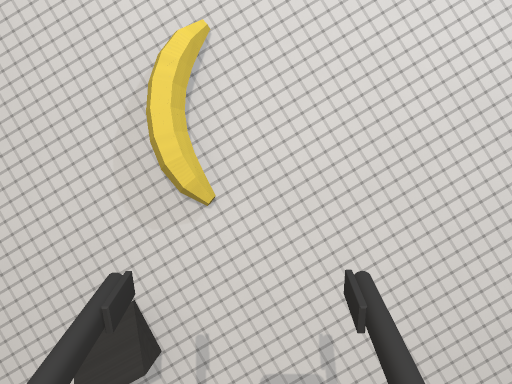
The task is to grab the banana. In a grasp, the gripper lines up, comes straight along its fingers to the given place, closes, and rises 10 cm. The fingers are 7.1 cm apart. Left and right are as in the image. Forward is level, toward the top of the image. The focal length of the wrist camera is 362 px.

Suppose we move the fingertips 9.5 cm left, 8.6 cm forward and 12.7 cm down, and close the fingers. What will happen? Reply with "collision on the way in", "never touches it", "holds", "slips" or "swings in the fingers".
collision on the way in

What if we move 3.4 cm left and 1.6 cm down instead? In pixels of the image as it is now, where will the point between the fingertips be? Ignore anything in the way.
(153, 271)

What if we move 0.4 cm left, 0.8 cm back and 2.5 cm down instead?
(232, 286)
